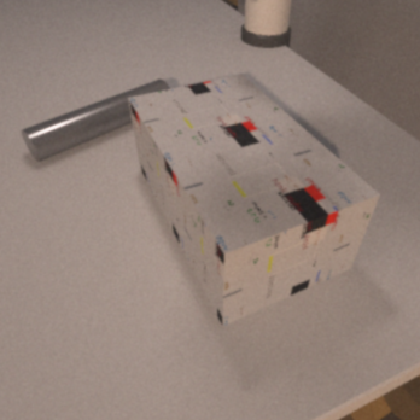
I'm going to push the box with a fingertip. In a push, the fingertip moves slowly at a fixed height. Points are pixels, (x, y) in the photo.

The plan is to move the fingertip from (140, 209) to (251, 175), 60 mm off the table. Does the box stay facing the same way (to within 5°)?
No
